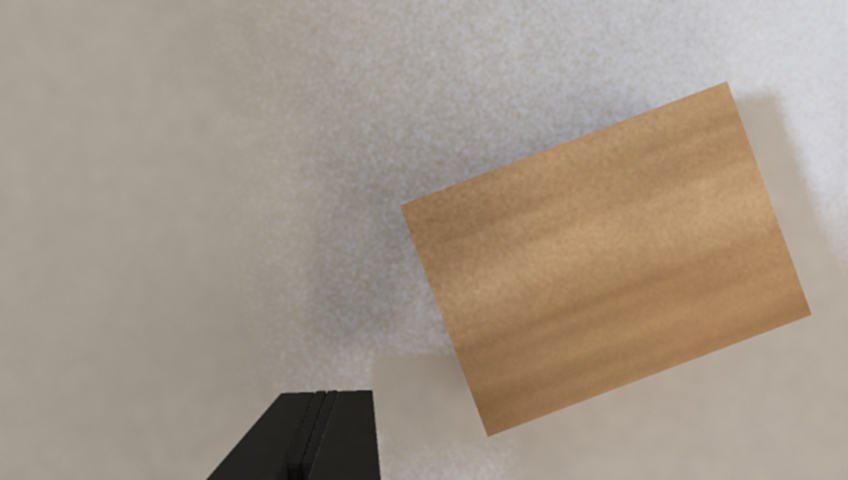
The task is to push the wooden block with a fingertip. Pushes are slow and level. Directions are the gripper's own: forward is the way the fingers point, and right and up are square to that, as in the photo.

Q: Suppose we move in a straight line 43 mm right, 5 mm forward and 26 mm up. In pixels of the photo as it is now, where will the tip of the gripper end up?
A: (547, 285)

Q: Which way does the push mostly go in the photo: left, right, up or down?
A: right

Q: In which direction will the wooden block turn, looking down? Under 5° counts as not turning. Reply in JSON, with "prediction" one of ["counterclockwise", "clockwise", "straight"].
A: {"prediction": "straight"}

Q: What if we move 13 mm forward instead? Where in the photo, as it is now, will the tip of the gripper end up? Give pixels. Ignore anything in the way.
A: (340, 395)
